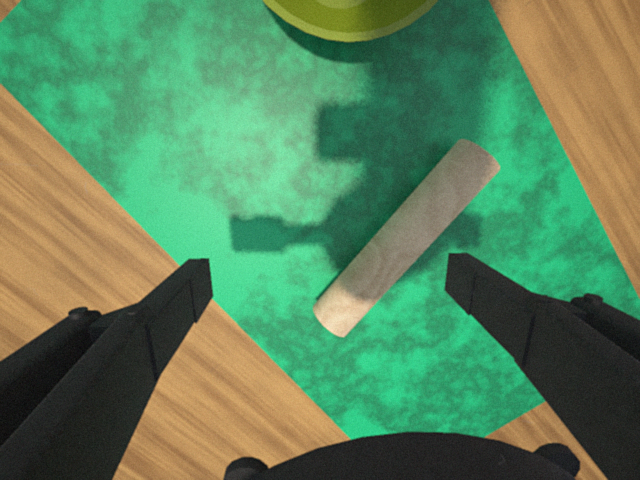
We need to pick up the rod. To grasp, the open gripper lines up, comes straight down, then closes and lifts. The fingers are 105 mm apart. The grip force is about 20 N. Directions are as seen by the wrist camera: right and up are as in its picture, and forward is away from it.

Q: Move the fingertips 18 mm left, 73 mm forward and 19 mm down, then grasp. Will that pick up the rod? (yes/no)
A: no
